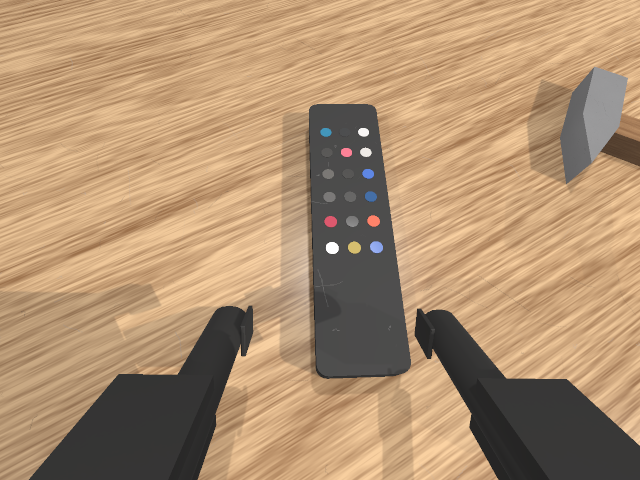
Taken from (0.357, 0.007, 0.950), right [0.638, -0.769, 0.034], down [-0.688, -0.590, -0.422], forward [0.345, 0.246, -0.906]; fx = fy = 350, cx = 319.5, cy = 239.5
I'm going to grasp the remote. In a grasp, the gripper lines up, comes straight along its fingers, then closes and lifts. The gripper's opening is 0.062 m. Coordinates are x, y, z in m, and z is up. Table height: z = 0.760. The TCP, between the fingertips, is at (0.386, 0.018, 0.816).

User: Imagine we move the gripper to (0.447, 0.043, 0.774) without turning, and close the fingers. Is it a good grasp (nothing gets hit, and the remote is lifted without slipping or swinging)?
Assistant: Yes.
